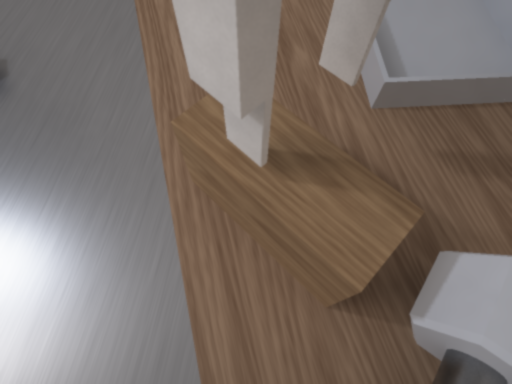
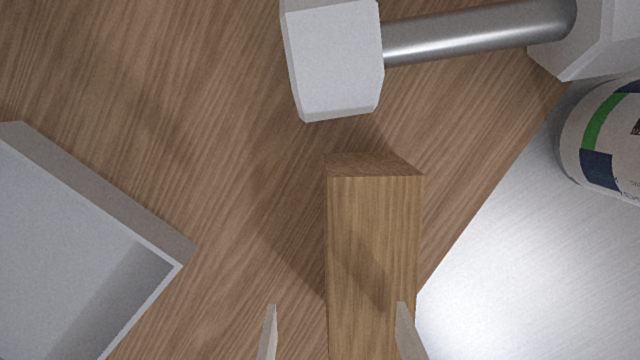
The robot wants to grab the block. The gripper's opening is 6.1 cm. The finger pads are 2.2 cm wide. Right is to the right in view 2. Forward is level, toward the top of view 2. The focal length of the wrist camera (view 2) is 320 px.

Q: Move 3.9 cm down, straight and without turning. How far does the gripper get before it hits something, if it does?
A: About 0.9 cm
